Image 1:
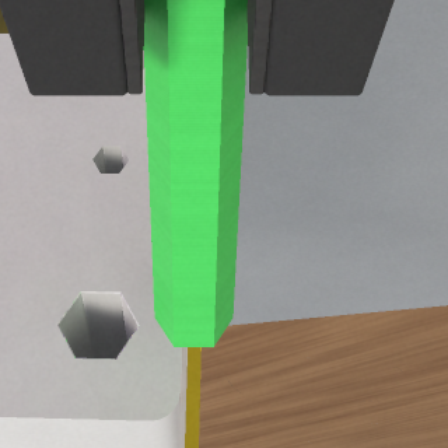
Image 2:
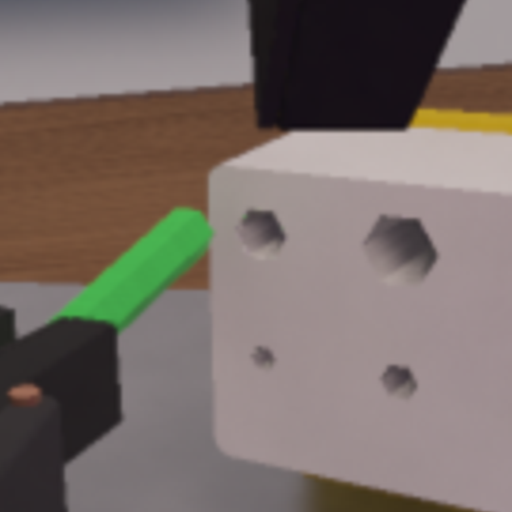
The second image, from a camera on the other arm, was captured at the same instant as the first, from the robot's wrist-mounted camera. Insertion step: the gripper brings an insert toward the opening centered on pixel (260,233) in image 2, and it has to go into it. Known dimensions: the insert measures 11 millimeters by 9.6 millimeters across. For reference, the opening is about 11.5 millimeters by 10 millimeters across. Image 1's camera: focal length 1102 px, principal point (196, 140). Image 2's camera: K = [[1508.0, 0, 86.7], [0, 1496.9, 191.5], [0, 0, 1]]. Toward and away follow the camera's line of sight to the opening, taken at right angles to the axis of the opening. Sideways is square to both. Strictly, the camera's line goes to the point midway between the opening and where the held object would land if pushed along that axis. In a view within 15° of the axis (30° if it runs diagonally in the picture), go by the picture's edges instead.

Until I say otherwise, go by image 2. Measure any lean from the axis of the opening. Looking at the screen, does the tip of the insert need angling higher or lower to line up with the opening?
Lower
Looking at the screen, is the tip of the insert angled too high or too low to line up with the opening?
Too high
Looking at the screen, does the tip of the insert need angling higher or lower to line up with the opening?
Lower
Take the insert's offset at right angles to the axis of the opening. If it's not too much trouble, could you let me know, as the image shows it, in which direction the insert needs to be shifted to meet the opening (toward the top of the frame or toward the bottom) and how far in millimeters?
Toward the bottom of the frame, 7.6 mm
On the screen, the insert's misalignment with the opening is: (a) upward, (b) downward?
(a) upward
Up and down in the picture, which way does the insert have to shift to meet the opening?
Down
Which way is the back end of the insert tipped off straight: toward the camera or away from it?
The back end is tipped away from the camera.
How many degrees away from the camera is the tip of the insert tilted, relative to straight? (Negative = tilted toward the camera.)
-6.1°
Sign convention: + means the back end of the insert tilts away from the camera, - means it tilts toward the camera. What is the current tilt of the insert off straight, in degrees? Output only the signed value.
+6.1
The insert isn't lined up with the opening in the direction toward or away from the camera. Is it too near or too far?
Too far
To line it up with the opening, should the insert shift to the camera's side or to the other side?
the camera's side
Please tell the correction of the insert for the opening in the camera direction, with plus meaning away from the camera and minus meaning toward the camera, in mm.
-11.6 mm
